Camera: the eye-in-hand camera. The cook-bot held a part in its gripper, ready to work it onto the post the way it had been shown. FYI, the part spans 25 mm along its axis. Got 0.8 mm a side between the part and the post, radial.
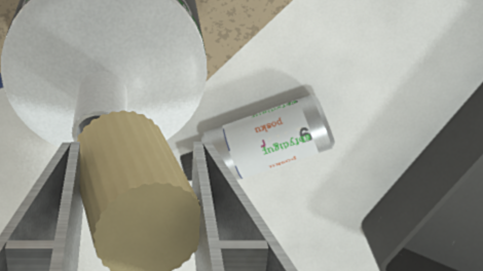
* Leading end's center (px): (119, 153)
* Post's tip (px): (98, 134)
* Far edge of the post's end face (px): (97, 156)
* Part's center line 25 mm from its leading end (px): (149, 231)
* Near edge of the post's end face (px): (100, 111)
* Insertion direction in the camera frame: [0.00, -0.47, 0.88]
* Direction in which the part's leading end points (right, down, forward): [-0.22, -0.35, 0.91]
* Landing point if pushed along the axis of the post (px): (120, 129)
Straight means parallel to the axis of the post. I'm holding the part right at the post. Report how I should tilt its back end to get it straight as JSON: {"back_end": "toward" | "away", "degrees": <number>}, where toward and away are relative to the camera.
{"back_end": "away", "degrees": 7}
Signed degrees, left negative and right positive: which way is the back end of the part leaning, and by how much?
+12°
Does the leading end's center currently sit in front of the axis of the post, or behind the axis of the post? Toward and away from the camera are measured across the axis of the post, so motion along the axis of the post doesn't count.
In front
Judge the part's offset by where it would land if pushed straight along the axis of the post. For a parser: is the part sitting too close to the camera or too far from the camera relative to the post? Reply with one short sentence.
It is too close to the camera.
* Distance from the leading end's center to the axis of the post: 4.5 mm
